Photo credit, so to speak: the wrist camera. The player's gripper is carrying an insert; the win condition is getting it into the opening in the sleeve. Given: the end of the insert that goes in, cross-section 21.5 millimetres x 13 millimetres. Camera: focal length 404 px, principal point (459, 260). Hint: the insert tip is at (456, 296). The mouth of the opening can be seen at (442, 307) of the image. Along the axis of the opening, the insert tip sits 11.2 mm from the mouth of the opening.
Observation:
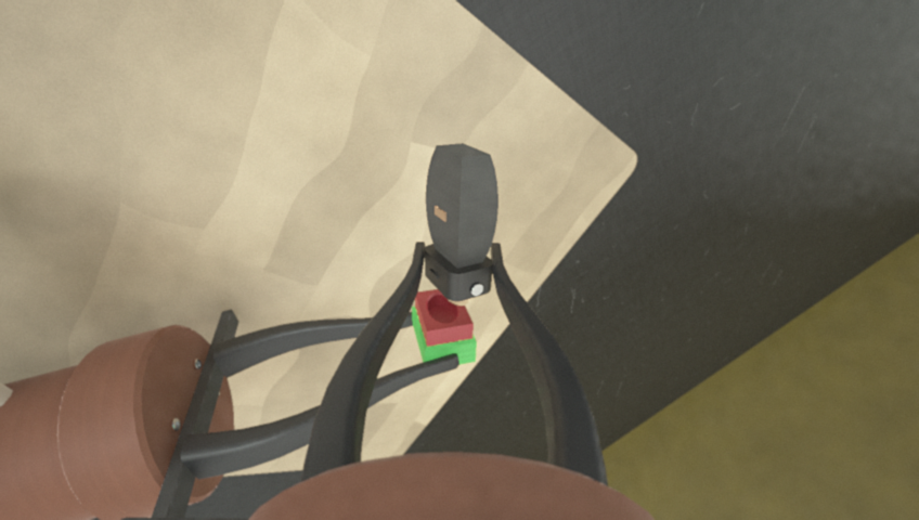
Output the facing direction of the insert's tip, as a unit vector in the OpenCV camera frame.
[-0.04, 0.88, 0.47]

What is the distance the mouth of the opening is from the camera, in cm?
19.3 cm

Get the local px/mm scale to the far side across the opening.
1.3

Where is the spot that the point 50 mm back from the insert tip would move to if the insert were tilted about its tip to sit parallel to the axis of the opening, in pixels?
(458, 190)

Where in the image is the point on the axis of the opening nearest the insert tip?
(442, 287)

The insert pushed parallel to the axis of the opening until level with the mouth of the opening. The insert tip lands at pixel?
(455, 315)

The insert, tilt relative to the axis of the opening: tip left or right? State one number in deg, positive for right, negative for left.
-1

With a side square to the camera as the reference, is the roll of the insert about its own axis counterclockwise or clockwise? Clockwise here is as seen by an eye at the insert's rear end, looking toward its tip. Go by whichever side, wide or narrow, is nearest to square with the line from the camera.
Counterclockwise

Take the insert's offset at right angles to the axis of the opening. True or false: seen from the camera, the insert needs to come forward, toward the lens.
False

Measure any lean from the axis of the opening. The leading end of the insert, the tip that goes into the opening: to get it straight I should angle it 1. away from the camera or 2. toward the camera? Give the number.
1

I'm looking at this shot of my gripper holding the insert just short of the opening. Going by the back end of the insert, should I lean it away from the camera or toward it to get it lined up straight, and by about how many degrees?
Toward the camera, 3°

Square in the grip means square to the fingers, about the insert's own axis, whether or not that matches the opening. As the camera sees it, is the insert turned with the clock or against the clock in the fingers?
against

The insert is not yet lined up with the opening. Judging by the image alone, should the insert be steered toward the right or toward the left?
Toward the left

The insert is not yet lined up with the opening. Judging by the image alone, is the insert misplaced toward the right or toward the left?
Toward the right

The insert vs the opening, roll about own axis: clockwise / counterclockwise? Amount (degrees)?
Counterclockwise, 14°

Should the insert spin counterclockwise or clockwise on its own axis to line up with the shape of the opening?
Clockwise
